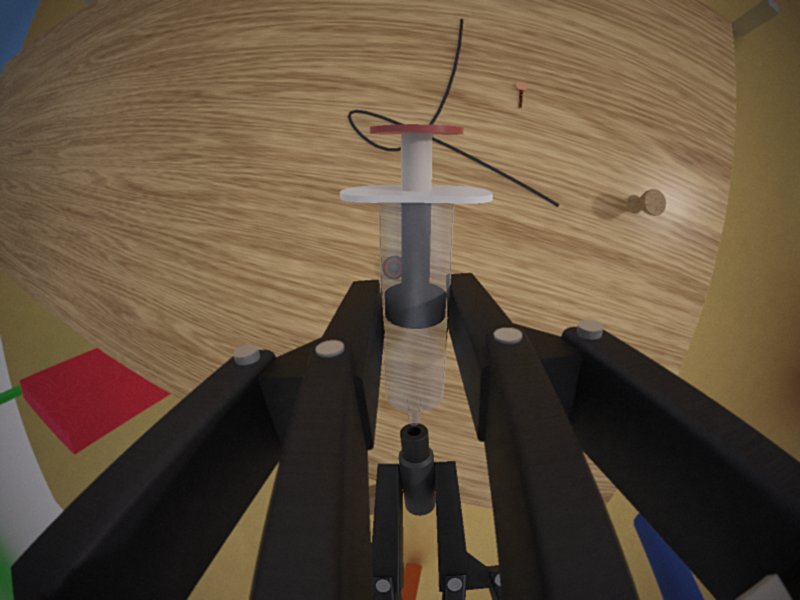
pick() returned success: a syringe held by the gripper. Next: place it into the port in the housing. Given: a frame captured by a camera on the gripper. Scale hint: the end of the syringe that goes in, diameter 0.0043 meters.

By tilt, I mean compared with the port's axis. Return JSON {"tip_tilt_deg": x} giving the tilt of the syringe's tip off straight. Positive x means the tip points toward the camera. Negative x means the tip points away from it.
{"tip_tilt_deg": -3.8}

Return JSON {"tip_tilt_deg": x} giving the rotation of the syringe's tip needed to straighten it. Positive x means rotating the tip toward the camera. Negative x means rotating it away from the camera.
{"tip_tilt_deg": 3.8}

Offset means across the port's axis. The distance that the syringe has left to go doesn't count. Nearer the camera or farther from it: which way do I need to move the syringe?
Nearer the camera.

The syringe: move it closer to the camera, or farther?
Closer

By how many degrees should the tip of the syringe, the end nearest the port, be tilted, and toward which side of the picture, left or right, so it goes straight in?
4.0° to the right

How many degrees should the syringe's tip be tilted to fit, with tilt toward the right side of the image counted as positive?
4.0°

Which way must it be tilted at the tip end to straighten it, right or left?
right
